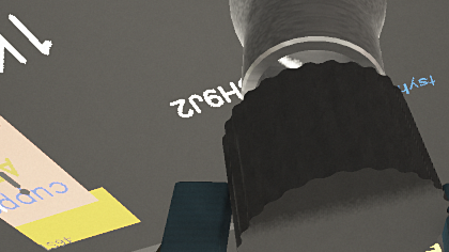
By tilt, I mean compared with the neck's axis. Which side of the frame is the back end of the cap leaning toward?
Right
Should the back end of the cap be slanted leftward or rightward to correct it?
It should be slanted leftward.
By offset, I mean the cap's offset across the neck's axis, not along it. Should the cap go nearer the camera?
No
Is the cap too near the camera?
Yes
